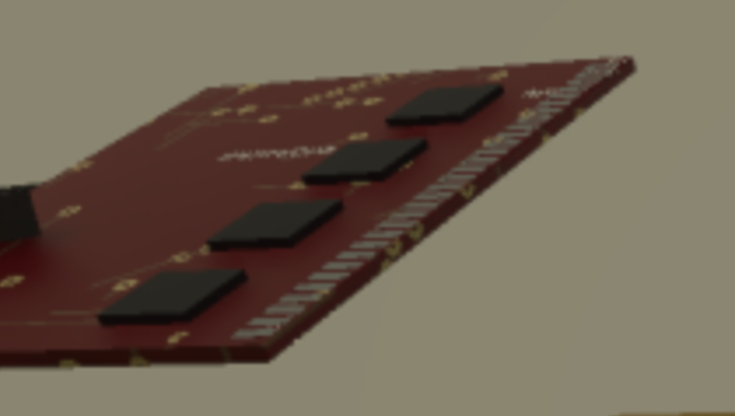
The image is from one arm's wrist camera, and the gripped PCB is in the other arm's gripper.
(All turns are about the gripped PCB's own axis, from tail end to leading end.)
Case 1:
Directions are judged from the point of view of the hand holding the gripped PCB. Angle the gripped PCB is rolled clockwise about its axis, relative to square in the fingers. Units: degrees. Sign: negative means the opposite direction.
17
